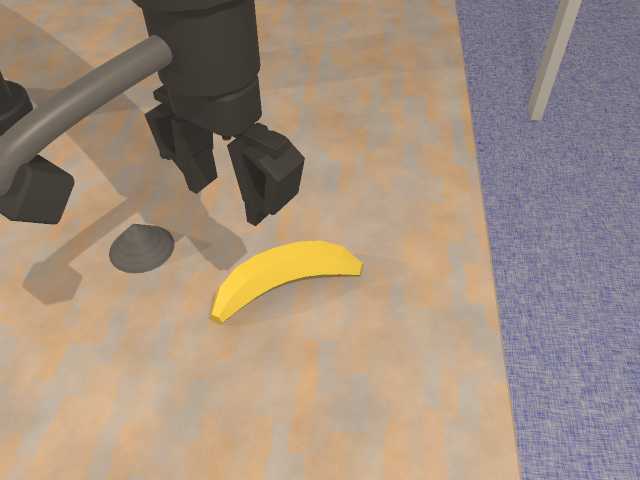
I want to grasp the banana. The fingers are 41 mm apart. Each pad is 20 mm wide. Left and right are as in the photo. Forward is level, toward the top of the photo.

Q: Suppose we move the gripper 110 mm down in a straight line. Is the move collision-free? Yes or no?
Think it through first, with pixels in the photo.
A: Path of the gripper's tip: (231, 198) to (249, 303)
Height above the table: 127 mm to 17 mm
After 101 mm, a finger hits the banana at (235, 275).
Answer: No
